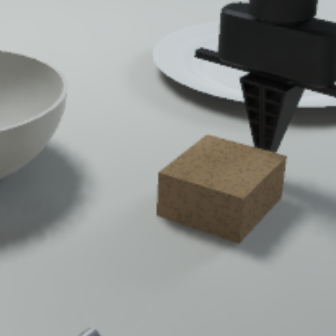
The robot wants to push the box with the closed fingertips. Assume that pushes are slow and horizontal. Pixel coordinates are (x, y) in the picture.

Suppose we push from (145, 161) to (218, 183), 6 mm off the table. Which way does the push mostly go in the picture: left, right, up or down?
right

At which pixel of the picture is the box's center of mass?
(222, 185)

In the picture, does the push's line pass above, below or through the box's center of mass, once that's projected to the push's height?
Above it

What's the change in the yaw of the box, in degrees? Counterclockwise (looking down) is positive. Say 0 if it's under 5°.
-21
